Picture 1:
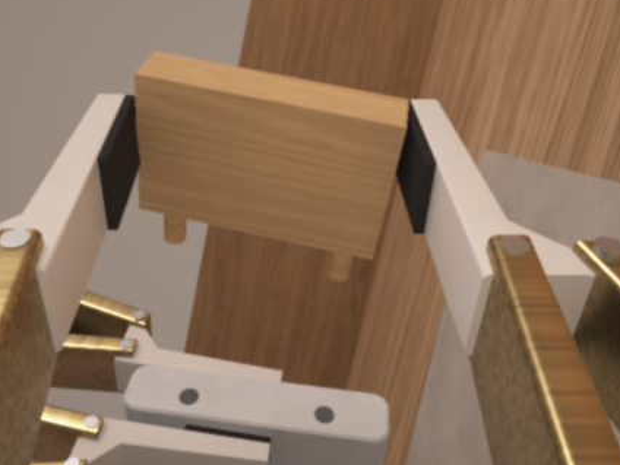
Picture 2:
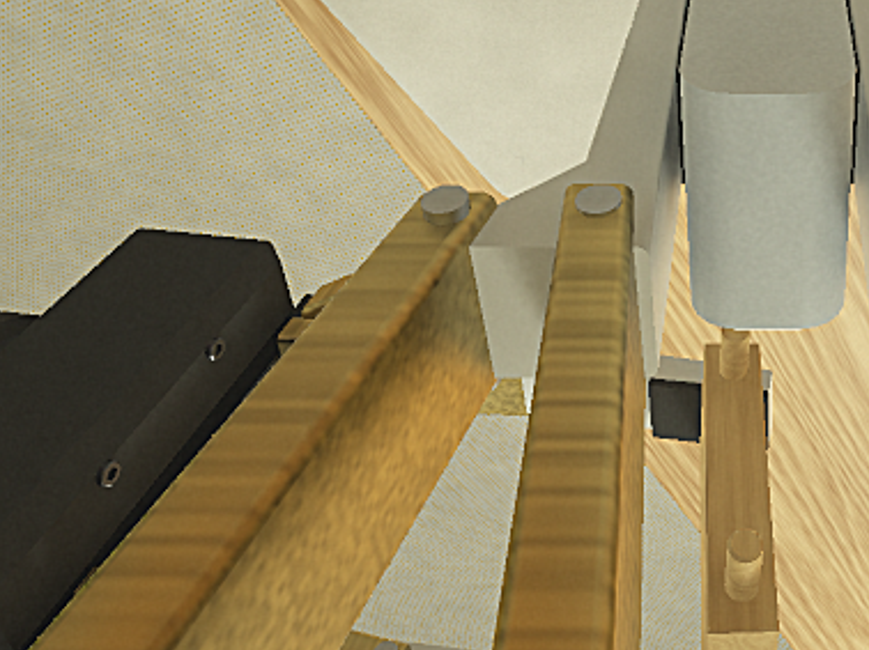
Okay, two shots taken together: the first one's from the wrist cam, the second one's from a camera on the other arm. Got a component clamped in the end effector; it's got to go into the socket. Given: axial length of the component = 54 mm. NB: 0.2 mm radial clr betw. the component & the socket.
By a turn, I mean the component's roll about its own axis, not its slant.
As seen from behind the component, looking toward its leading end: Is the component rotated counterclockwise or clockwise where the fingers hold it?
clockwise
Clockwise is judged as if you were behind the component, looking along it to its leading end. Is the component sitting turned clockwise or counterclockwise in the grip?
clockwise
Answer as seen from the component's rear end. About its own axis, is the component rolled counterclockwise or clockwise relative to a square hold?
clockwise
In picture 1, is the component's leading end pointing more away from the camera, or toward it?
away
